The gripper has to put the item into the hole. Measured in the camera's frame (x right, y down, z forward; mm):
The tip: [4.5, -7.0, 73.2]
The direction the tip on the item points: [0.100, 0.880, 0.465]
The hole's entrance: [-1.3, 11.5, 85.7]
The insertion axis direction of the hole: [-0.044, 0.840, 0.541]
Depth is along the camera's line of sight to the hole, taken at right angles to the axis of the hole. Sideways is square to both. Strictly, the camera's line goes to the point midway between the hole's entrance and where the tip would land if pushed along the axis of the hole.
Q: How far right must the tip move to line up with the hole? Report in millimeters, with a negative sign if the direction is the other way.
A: -4.8
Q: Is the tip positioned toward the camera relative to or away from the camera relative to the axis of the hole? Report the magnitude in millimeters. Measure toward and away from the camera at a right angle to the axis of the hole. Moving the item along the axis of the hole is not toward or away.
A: toward, 0.3 mm
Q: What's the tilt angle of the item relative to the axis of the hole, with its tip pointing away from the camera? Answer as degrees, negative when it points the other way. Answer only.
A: -4
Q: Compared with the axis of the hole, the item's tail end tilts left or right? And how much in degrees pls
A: left, 9°
